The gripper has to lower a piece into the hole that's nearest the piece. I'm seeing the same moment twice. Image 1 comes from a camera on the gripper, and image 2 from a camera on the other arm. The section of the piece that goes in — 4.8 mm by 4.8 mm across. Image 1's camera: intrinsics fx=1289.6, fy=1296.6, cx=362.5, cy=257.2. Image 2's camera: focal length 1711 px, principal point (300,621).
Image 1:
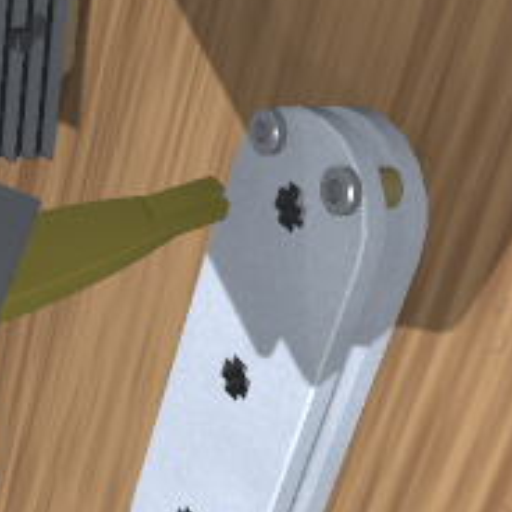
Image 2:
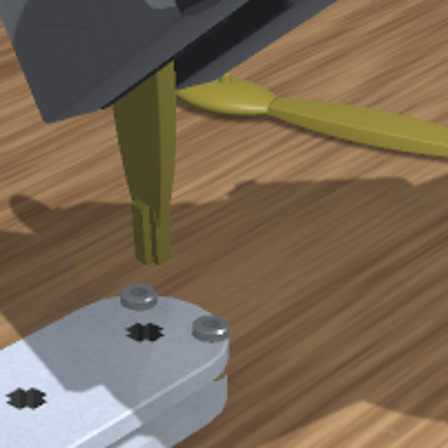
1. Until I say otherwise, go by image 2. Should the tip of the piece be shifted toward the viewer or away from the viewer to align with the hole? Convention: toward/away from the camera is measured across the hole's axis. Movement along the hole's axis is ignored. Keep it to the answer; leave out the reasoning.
Toward
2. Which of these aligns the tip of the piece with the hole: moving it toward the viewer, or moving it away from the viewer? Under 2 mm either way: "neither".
neither
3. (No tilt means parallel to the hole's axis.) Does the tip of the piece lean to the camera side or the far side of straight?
It leans to the far side, by 11°.
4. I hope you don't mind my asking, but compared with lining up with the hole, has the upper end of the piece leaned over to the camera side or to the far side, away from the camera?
Camera side
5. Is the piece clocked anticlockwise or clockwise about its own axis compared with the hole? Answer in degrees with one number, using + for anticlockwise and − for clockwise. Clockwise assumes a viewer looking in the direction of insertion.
-9
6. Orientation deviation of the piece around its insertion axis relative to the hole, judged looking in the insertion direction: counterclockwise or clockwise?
clockwise
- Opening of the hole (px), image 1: (290,207)
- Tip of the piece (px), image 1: (215,197)
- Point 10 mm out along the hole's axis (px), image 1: (223,212)
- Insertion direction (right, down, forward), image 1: [0.72, -0.09, 0.69]
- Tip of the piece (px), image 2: (153,255)
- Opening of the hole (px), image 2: (144,332)
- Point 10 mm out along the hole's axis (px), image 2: (144,271)
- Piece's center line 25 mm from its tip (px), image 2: (143,105)
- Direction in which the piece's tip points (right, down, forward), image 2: [-0.01, 0.63, 0.77]
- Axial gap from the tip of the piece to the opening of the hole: 12 mm
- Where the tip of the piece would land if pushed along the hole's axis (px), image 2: (153,327)
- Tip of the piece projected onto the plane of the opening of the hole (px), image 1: (295,192)
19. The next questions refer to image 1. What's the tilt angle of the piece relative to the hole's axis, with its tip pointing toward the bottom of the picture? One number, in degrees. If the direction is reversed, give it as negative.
-12
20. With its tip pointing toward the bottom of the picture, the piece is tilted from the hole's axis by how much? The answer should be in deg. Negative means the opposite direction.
-12
